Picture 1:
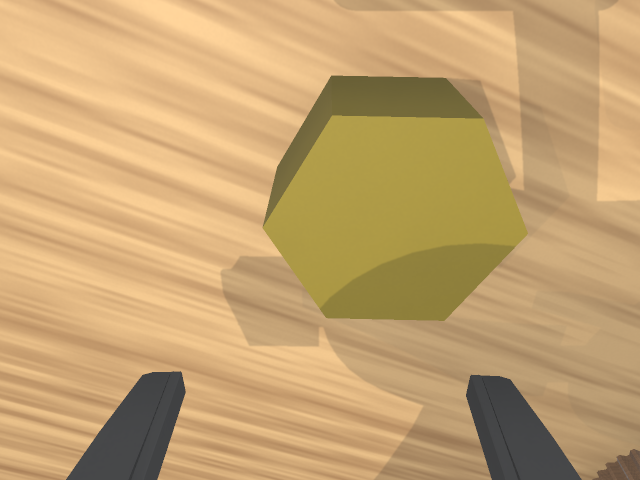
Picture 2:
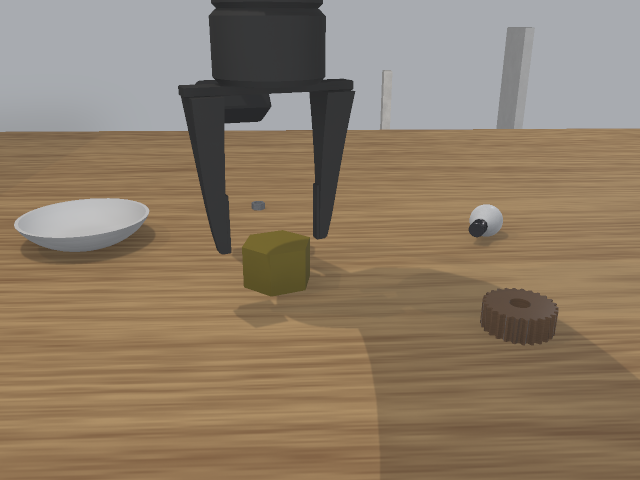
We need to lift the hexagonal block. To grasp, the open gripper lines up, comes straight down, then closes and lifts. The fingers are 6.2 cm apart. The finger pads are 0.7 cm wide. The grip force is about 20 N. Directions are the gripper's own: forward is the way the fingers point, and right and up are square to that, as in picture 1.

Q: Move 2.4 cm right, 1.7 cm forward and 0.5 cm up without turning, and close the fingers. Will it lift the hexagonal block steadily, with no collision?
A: No.
